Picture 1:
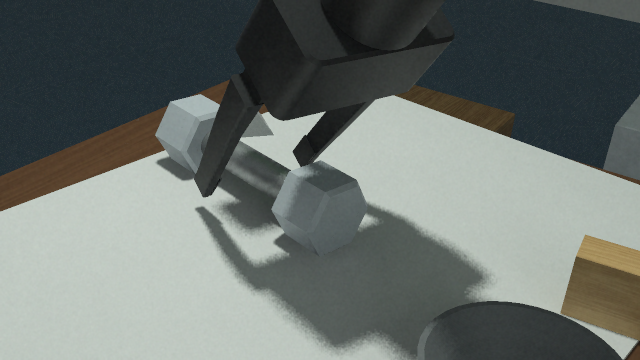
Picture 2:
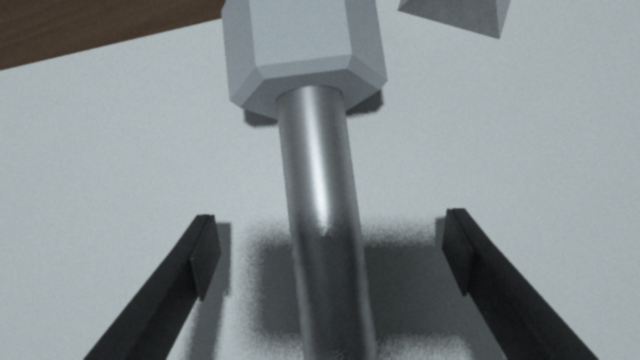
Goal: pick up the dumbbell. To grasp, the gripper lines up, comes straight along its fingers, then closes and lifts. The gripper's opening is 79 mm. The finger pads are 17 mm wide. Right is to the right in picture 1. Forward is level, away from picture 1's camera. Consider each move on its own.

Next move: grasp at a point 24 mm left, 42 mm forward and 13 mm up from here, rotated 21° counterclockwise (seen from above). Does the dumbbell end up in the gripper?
No

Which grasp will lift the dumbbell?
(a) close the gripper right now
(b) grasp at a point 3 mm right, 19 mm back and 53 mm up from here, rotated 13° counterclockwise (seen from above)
(a)

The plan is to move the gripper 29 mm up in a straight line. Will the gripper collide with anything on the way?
No.
